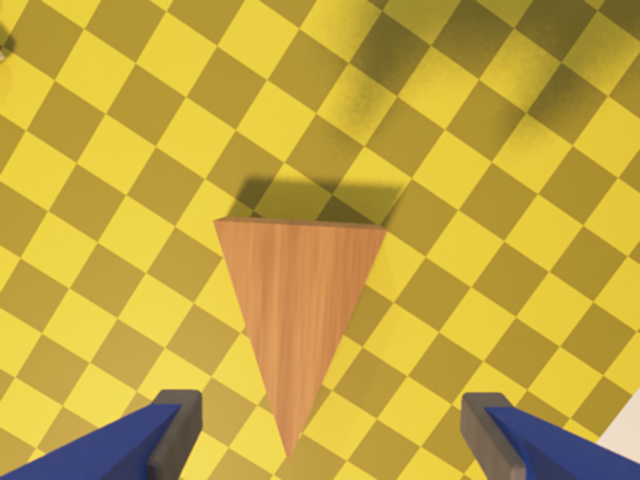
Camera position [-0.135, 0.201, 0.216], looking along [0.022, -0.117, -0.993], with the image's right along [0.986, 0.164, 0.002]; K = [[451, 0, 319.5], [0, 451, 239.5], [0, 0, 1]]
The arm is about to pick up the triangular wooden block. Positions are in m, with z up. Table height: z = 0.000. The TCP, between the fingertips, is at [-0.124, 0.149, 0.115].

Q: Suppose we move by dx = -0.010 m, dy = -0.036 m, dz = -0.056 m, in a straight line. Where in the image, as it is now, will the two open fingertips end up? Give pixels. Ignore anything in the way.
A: [201, 423] and [366, 424]

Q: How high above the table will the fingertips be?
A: 0.059 m

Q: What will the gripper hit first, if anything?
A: Nothing
